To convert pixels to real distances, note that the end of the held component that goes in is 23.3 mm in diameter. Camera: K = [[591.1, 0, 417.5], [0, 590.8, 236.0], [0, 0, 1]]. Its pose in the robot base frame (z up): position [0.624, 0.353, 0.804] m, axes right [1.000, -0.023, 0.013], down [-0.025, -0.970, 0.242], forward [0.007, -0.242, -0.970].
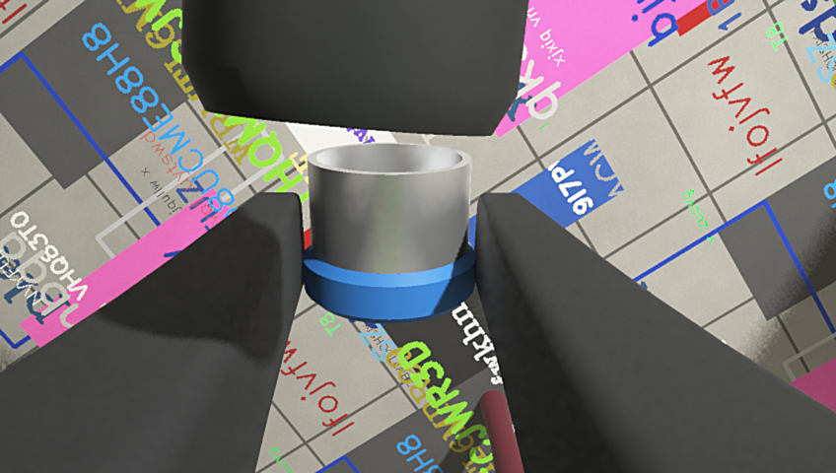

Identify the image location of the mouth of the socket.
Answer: x=390, y=156
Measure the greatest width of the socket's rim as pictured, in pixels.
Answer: 146 px
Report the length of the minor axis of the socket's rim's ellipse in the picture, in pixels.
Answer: 29 px
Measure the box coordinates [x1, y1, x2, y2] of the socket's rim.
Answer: [316, 143, 462, 172]
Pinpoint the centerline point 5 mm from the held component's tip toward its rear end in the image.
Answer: x=357, y=50
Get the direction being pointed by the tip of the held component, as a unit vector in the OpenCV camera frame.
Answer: [-0.09, 0.97, 0.22]
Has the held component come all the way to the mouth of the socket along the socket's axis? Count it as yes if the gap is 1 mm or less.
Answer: No
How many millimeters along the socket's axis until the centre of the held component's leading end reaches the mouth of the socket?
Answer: 13.0 mm
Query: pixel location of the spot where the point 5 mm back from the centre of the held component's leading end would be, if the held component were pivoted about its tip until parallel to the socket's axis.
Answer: x=351, y=50
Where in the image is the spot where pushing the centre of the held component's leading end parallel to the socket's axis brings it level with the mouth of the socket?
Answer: x=356, y=285
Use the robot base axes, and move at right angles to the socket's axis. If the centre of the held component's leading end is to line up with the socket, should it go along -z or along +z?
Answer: -z
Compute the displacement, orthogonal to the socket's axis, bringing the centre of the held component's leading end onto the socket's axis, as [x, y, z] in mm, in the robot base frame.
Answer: [1.1, 4.4, -53.4]
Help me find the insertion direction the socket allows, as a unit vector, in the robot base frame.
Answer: [-0.04, -1.00, -0.08]
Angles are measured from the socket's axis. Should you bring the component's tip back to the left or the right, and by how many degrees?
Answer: The right, 5°
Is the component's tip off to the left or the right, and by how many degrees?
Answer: The left, 5°
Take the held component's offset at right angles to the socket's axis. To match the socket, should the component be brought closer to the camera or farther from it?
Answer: Farther
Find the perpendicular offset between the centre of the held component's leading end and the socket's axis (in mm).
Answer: 53.5 mm
